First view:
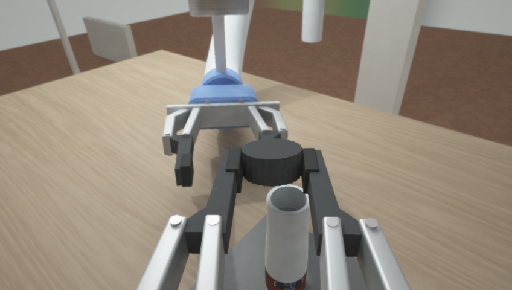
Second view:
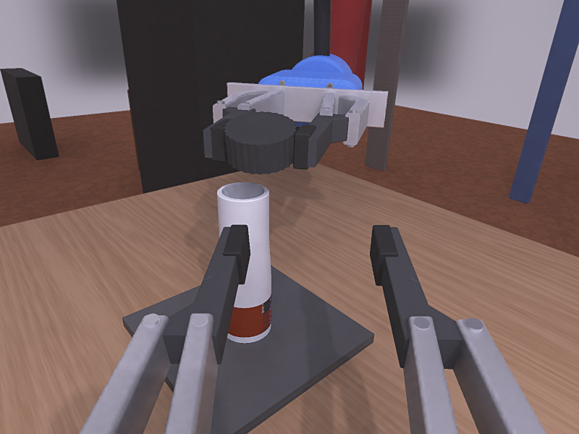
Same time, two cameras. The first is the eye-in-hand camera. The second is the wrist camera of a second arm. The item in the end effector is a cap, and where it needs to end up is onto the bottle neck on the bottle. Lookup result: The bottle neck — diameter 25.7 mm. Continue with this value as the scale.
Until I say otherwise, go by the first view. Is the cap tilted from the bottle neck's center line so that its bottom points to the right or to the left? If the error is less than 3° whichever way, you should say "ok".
ok

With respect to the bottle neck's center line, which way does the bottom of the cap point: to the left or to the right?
right

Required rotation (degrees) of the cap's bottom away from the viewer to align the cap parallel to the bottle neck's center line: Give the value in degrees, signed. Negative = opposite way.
14

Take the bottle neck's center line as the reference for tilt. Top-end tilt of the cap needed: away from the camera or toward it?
The top end needs tilting 14° toward the camera.
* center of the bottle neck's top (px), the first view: (288, 198)
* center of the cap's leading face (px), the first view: (272, 173)
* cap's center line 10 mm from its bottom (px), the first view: (271, 156)
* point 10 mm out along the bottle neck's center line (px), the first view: (289, 185)
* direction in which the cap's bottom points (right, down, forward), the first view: [0.04, 0.95, 0.32]
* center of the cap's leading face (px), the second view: (261, 155)
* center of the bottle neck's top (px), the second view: (243, 190)
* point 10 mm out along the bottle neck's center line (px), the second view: (242, 171)
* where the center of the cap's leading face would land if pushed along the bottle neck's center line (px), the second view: (261, 192)
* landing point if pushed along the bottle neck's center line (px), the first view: (272, 198)

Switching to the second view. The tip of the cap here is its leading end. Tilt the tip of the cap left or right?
Left

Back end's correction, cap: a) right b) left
a
